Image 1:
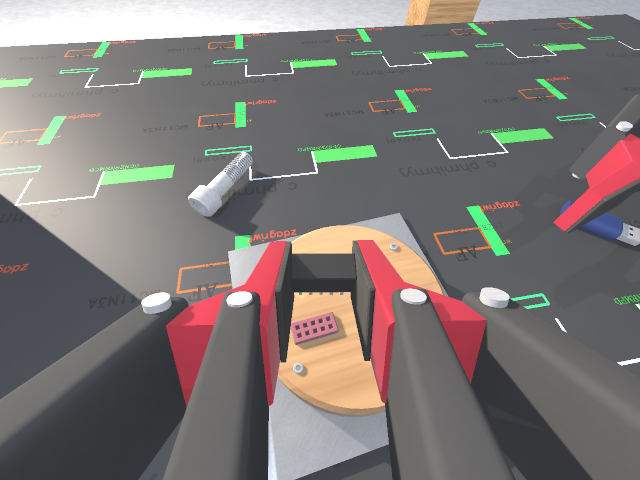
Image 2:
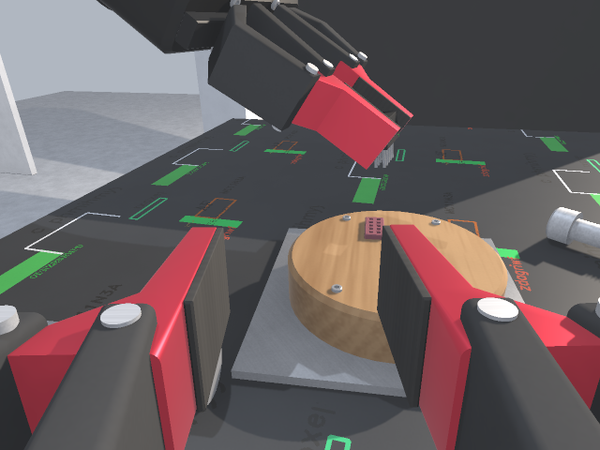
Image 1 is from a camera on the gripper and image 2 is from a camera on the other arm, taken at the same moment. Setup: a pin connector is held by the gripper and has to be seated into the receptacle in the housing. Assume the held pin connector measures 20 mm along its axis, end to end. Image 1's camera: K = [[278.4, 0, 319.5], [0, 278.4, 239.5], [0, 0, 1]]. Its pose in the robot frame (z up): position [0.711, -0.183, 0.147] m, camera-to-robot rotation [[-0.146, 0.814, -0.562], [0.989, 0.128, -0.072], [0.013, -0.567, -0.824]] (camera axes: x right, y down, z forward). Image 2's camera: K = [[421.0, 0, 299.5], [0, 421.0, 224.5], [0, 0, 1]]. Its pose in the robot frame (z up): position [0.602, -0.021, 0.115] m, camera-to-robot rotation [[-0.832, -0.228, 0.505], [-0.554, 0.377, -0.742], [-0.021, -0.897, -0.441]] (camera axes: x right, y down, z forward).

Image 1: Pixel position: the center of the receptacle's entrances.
[314, 326]

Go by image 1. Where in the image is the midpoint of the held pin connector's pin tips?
[320, 288]

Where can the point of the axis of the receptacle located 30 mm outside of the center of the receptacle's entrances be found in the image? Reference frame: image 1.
[314, 300]

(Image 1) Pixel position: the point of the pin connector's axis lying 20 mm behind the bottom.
[323, 265]

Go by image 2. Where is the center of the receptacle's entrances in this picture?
[374, 225]

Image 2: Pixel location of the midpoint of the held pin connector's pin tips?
[384, 162]

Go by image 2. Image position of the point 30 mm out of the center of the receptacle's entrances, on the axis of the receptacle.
[378, 165]

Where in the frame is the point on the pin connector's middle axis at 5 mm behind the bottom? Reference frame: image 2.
[383, 151]

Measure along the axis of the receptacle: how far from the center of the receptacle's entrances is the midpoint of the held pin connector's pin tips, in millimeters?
32.3 mm

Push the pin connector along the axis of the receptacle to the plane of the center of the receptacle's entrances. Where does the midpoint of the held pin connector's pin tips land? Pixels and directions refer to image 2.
[379, 228]

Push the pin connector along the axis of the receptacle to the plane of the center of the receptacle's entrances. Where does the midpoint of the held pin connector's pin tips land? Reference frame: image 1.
[319, 319]

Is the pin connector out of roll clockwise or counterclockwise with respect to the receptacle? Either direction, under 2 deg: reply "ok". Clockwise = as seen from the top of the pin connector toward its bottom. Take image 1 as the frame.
Clockwise

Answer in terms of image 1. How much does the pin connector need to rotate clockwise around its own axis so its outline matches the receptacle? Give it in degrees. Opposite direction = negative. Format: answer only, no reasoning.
-15.1

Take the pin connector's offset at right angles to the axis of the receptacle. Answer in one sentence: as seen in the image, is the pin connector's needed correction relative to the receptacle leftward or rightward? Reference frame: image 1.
Its needed correction is leftward.

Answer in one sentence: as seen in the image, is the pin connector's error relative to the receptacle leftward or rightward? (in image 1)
Its error is rightward.

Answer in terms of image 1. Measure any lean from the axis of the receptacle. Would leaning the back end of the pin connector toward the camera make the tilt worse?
Yes

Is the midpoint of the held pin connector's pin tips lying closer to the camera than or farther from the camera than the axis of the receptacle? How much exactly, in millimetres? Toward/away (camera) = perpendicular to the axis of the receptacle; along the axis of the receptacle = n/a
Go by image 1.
Farther, 3.2 mm

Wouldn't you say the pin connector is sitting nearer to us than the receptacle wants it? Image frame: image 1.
No
